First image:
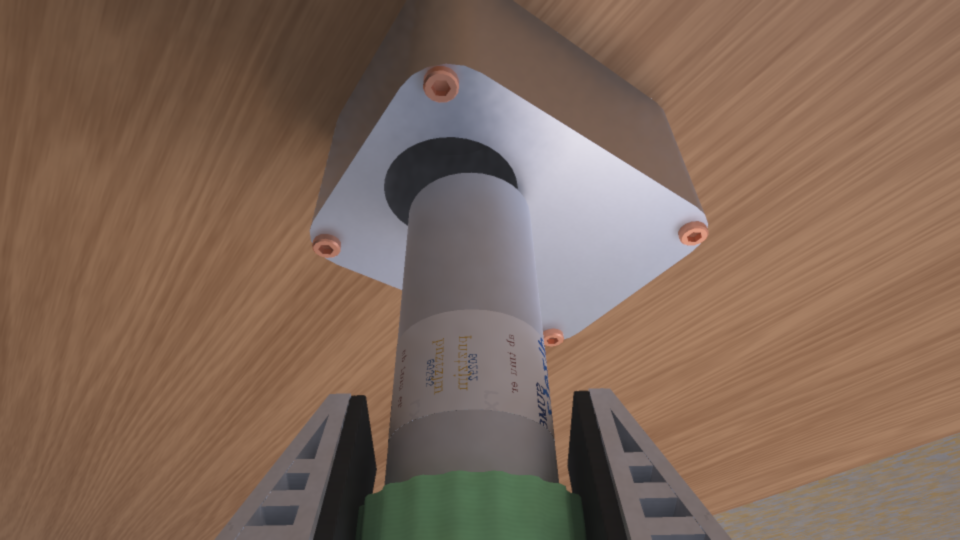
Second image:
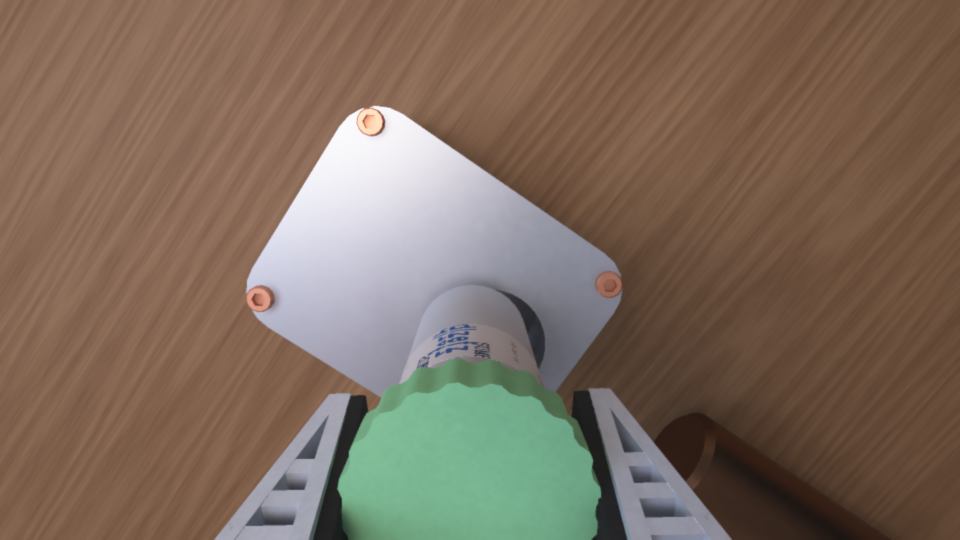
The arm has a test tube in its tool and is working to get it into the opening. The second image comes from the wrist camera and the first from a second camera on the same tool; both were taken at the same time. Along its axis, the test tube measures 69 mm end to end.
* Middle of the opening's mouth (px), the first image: (451,192)
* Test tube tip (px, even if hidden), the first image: (469,216)
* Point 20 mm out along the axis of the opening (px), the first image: (449,263)
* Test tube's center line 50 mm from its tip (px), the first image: (471,441)
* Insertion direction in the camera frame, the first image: [-0.02, -0.75, 0.66]
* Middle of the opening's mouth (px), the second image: (488,345)
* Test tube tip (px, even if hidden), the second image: (472,336)
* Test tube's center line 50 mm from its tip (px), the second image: (470,433)
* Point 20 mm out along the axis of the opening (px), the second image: (490,374)
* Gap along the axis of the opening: 3.8 mm
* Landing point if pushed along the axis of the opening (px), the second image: (472,331)
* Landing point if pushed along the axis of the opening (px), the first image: (469,204)

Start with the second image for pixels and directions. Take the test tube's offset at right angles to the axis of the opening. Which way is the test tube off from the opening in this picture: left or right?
left

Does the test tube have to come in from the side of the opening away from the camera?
No
